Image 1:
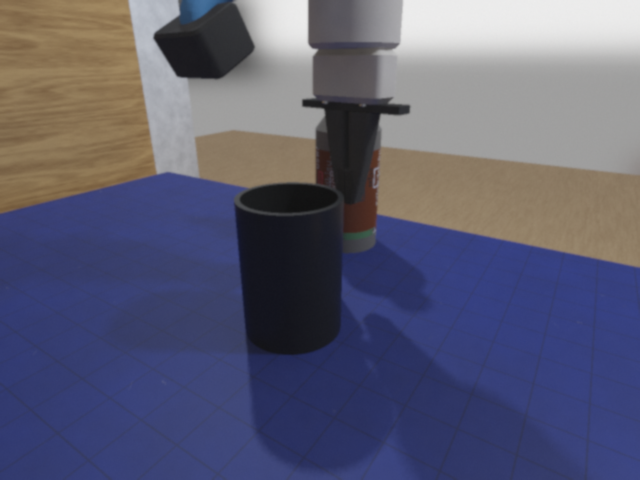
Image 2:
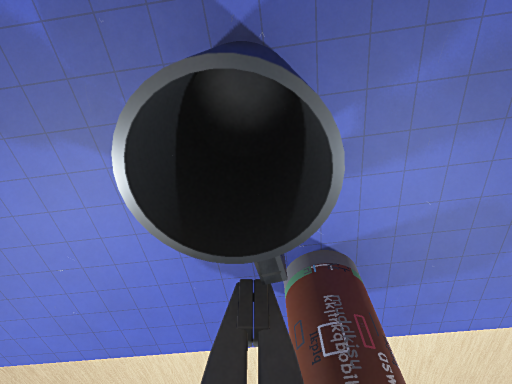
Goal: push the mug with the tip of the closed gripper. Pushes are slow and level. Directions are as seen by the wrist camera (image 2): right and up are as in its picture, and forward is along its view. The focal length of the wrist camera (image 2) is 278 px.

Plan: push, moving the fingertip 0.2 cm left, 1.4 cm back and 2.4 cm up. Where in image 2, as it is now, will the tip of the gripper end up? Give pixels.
(249, 246)

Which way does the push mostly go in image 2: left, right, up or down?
up

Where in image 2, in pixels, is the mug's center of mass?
(243, 139)

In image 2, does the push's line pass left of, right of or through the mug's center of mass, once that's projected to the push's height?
Through it

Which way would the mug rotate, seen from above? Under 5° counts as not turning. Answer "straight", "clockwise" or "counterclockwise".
straight
